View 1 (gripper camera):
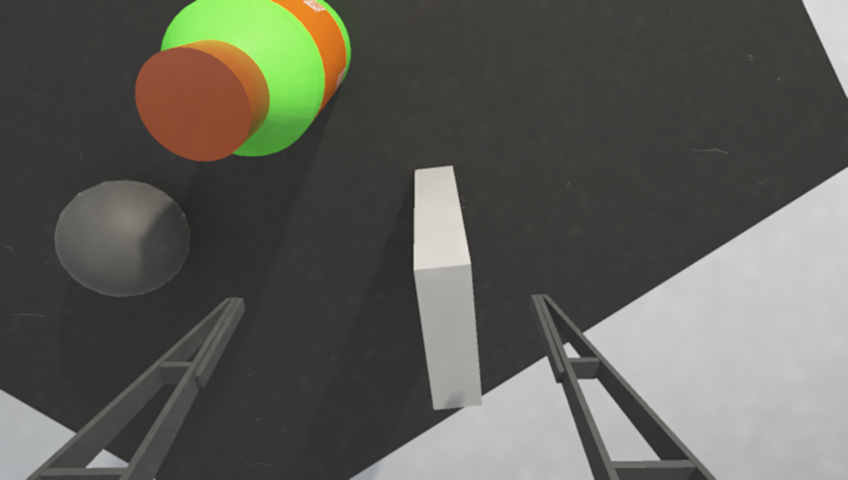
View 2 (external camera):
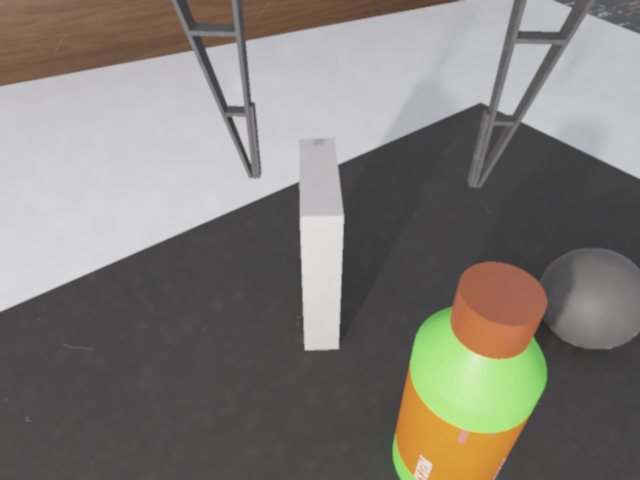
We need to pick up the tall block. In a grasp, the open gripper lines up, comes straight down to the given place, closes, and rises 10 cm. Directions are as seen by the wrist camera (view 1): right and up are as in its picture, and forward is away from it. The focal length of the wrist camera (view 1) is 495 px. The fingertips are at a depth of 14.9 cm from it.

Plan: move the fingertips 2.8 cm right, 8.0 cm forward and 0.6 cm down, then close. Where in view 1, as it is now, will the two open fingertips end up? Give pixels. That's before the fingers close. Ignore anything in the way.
(366, 293) and (552, 291)

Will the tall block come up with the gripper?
Yes

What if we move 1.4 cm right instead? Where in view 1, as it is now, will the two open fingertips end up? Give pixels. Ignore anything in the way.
(291, 302) and (576, 299)

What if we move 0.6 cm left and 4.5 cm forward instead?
(271, 288) and (490, 286)

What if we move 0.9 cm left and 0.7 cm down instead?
(214, 327) and (500, 324)

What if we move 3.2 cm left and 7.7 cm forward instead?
(234, 281) and (423, 280)
